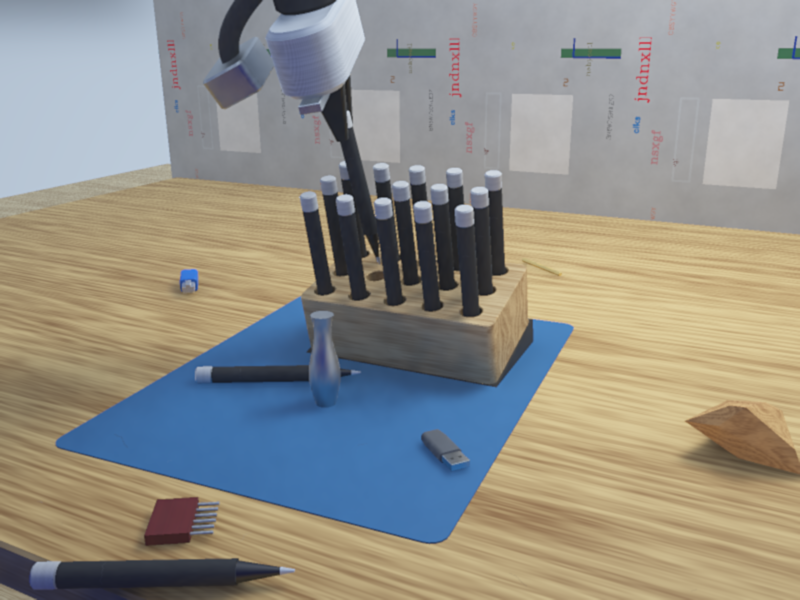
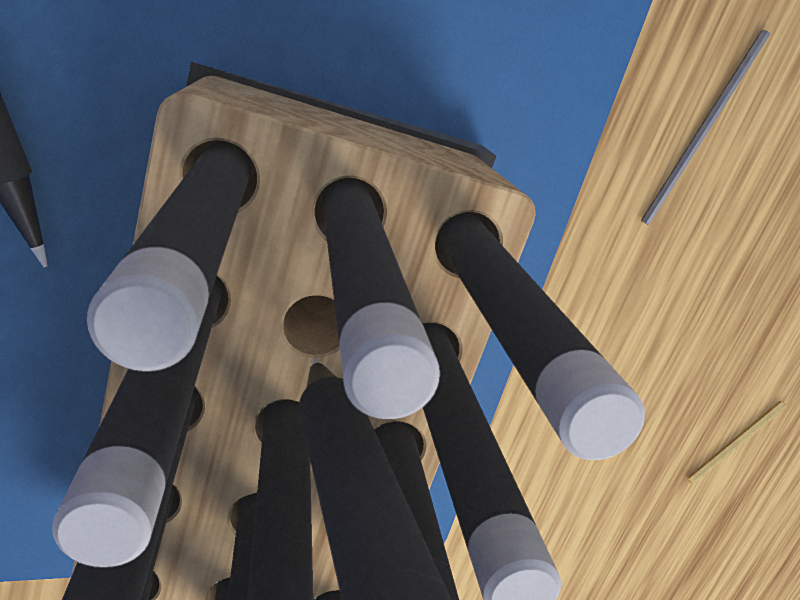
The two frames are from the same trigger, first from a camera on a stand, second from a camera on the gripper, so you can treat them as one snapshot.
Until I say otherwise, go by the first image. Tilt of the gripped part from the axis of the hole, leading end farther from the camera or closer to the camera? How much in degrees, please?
closer, 7°

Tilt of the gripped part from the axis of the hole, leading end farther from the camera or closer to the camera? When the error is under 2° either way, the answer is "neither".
closer

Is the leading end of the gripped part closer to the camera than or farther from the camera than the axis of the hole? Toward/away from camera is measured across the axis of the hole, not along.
closer

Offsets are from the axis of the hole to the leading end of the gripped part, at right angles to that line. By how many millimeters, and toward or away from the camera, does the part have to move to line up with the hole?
1.6 mm away from the camera.

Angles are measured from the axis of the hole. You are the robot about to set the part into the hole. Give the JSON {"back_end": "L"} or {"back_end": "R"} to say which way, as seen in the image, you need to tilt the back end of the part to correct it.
{"back_end": "R"}

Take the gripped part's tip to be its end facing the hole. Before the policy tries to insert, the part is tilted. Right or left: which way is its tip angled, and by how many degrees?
Right, 6 degrees
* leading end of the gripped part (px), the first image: (379, 264)
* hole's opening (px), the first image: (376, 275)
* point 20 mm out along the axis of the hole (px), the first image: (373, 253)
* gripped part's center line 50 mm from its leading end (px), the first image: (363, 203)
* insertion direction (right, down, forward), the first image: [0.11, 0.85, 0.51]
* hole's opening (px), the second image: (316, 326)
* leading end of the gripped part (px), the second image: (314, 360)
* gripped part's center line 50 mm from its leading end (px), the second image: (348, 463)
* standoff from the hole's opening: 10.6 mm
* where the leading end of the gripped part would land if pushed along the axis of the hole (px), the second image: (313, 340)
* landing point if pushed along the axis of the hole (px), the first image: (381, 276)

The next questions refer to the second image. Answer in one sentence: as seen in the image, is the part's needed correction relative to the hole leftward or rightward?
Its needed correction is rightward.

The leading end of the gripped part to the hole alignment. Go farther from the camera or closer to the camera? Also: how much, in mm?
closer, 3.7 mm

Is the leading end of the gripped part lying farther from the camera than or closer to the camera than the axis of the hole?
farther

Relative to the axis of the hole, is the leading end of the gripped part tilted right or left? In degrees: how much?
left, 6°
